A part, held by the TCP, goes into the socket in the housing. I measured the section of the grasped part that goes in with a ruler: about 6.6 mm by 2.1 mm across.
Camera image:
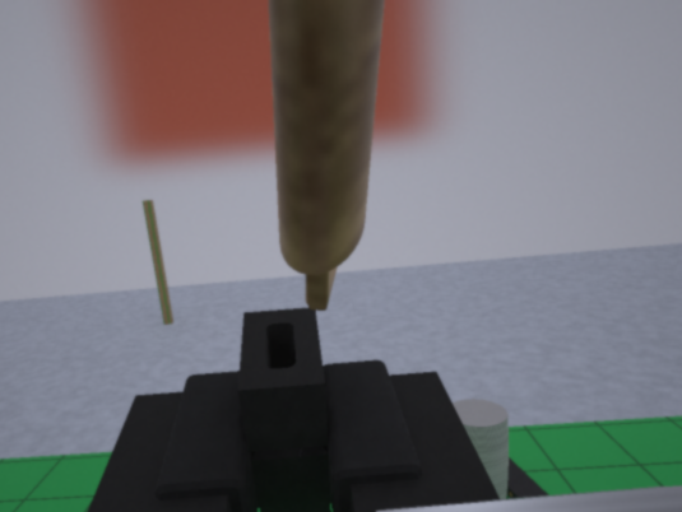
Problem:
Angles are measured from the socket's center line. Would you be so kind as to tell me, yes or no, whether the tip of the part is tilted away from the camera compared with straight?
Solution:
Yes

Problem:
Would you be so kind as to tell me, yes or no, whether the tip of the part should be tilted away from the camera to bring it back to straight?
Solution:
No

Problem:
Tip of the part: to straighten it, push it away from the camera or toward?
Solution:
Toward

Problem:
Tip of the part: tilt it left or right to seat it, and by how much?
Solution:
Right by 3°

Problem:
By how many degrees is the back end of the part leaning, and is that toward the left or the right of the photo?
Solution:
3°, toward the right.

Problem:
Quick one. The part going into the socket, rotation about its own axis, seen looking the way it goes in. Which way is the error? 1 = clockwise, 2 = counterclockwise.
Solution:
1

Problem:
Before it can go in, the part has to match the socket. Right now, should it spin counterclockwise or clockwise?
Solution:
counterclockwise

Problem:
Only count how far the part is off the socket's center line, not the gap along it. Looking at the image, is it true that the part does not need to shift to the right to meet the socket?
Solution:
Yes
